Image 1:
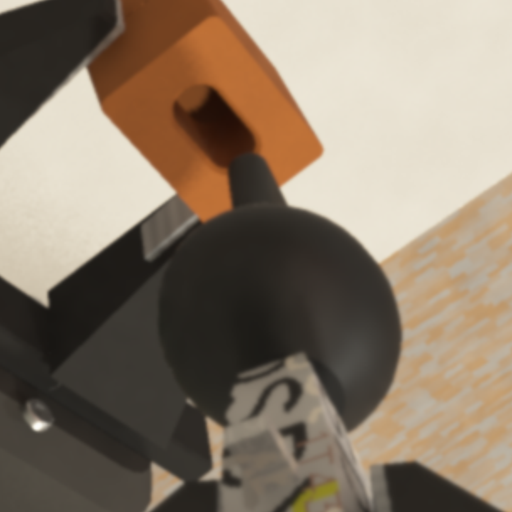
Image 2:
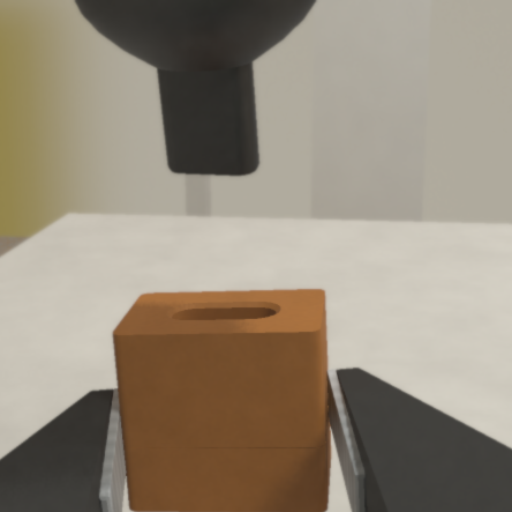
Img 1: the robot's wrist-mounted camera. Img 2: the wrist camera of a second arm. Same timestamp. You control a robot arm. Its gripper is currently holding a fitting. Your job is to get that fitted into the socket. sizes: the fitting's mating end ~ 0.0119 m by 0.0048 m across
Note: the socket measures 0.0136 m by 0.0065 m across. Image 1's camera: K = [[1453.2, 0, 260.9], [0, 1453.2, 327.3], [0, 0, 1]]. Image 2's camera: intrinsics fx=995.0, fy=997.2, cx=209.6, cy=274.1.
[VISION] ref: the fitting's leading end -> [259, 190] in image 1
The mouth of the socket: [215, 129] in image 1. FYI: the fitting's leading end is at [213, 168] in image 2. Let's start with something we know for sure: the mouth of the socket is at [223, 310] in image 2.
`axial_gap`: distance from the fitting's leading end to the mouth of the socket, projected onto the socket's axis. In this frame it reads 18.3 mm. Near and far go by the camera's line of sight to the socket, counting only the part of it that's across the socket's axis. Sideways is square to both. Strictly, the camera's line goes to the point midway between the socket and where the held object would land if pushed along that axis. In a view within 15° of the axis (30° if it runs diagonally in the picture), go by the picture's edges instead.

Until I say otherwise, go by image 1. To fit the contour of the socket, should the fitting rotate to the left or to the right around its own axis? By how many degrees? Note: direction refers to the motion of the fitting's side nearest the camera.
12 degrees left
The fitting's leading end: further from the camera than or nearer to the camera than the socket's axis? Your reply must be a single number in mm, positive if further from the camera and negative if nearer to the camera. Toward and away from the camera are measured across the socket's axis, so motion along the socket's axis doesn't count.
-1
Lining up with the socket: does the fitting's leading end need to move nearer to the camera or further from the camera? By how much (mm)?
1 mm further
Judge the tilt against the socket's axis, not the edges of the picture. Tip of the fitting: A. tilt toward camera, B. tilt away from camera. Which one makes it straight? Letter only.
B
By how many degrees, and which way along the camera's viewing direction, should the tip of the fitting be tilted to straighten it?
3° away from the camera
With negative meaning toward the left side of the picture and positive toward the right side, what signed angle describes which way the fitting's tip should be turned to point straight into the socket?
-11°
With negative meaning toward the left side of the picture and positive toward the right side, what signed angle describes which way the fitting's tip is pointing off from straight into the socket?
+11°
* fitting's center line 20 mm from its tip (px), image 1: [276, 303]
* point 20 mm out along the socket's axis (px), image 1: [254, 208]
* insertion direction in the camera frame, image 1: [-0.25, -0.56, 0.79]
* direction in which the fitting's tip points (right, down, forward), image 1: [-0.09, -0.67, 0.74]
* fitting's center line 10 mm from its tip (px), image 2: [206, 91]
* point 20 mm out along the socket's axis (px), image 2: [213, 156]
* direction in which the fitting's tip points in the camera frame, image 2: [0.09, 0.90, 0.44]
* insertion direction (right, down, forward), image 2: [0.07, 0.97, 0.25]
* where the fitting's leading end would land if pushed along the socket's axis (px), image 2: [222, 307]
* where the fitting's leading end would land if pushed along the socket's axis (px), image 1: [224, 120]
